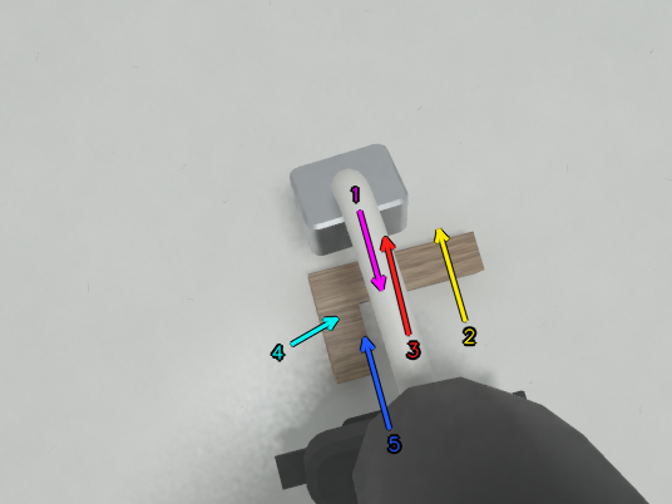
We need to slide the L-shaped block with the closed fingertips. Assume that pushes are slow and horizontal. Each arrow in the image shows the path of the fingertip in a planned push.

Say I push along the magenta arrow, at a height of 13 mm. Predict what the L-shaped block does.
It slides along with almost no turn.
